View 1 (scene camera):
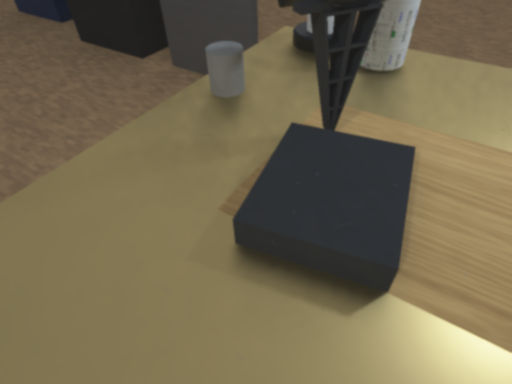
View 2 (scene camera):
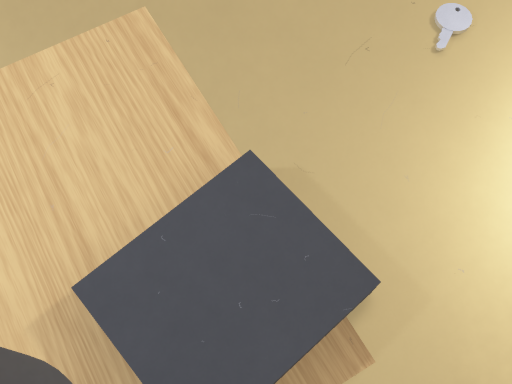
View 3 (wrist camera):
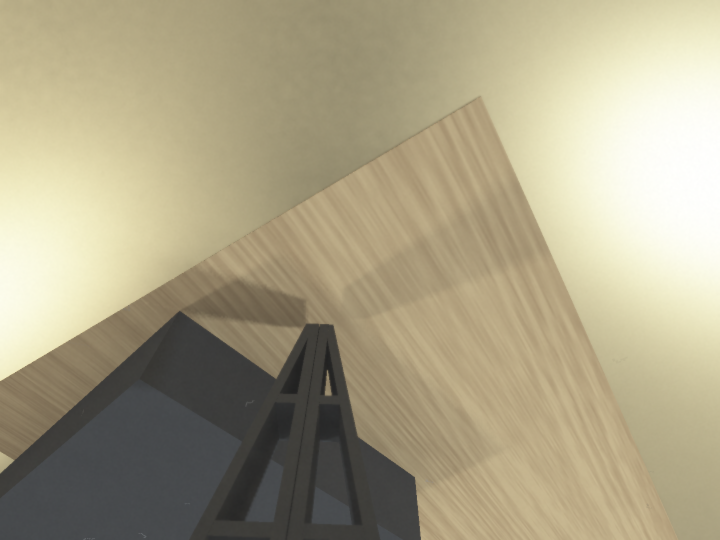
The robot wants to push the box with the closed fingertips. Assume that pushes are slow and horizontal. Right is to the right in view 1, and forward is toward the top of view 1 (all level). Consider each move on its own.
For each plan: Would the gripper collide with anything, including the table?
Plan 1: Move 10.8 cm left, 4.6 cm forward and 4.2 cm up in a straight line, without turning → No
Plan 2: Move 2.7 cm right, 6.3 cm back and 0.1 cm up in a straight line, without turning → Yes
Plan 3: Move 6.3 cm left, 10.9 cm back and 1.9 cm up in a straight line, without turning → Yes
